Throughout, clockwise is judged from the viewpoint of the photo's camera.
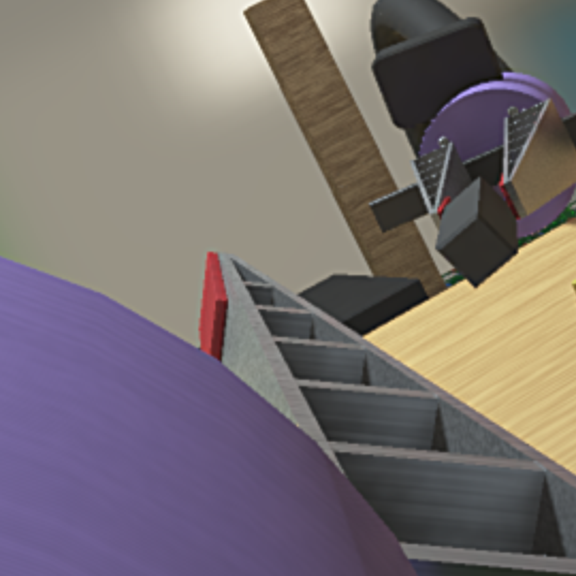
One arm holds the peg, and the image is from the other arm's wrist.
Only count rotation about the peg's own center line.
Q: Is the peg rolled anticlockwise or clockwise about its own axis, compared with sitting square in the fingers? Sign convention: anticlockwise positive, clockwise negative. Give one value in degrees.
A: +18
